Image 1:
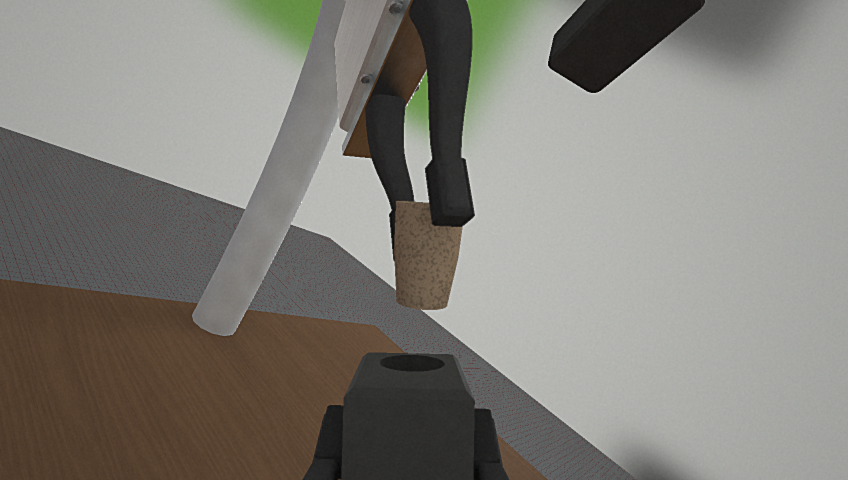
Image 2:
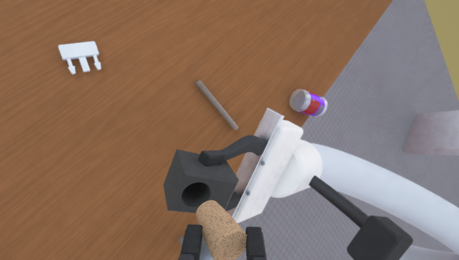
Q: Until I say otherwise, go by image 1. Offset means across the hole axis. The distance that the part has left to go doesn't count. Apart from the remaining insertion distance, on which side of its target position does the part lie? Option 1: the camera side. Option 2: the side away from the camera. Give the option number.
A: 1
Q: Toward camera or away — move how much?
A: 2.1 mm away from the camera.
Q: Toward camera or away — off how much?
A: 2.1 mm toward the camera.
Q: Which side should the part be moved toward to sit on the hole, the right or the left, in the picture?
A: left
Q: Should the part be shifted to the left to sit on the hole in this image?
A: Yes
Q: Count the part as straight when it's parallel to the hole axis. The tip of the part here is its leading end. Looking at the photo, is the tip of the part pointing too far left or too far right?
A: It's pointing too far left.
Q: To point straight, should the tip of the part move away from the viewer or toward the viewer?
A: toward
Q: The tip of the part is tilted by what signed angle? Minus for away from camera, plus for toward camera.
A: -8°
